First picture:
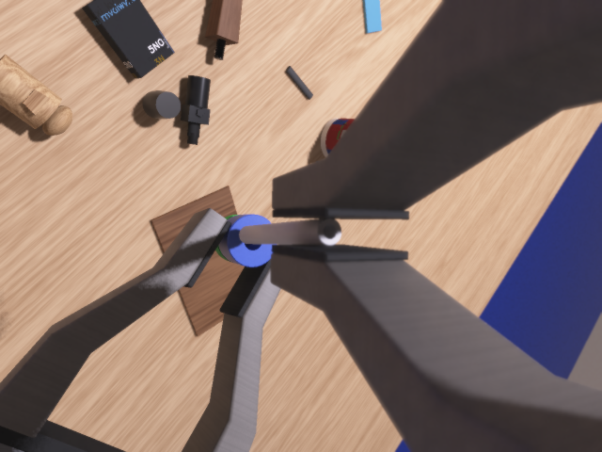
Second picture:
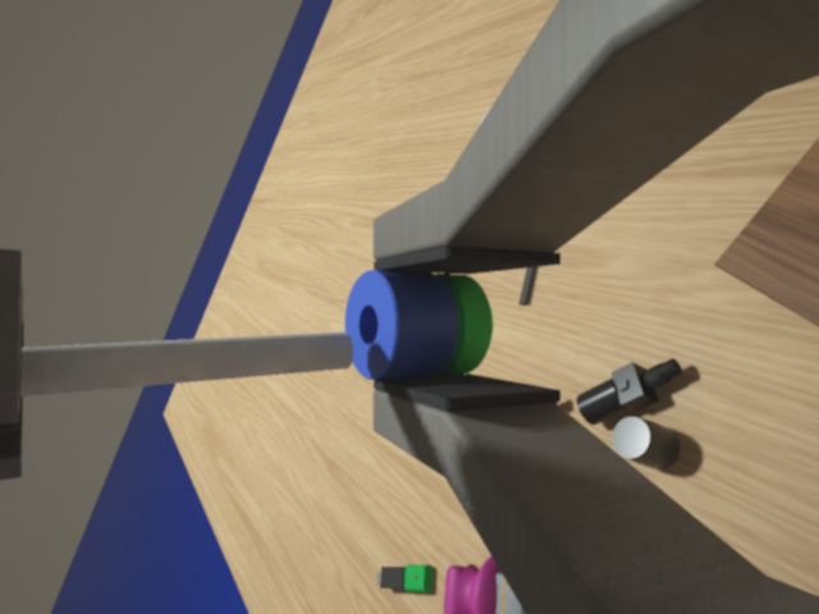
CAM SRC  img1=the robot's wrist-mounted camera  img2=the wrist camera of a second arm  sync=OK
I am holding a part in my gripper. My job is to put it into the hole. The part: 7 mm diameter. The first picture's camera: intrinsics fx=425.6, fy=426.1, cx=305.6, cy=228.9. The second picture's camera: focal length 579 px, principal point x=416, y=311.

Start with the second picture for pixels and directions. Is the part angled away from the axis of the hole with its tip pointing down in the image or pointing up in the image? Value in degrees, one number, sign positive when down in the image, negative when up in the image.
-2

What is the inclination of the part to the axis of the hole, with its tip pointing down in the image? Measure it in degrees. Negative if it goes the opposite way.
-2

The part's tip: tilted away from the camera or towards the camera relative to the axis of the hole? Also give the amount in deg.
Towards, 2°

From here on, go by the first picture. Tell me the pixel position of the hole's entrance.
x=253, y=240

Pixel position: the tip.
x=247, y=234

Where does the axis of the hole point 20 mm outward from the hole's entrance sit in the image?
x=272, y=243

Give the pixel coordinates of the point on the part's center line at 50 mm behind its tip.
x=305, y=232

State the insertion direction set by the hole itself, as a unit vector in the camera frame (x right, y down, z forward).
[-0.45, -0.02, 0.89]

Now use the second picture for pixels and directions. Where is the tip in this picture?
x=345, y=350

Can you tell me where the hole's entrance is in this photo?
x=368, y=324

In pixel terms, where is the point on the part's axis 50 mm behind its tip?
x=25, y=371

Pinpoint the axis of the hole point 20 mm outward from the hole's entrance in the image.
x=266, y=325

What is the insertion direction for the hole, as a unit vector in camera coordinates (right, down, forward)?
[0.84, 0.01, 0.55]

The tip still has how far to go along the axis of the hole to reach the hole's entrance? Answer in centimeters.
0.49 cm

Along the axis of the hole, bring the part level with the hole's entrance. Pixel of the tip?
x=368, y=349

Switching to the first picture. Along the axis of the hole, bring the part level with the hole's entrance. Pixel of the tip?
x=243, y=234
